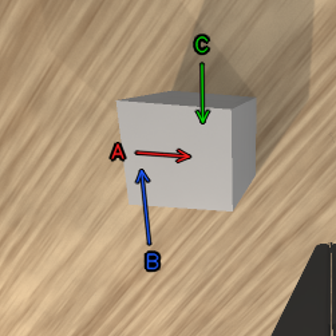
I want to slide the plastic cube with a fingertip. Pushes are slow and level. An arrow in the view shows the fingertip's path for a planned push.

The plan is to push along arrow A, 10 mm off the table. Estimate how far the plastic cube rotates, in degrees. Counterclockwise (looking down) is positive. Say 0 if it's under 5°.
23
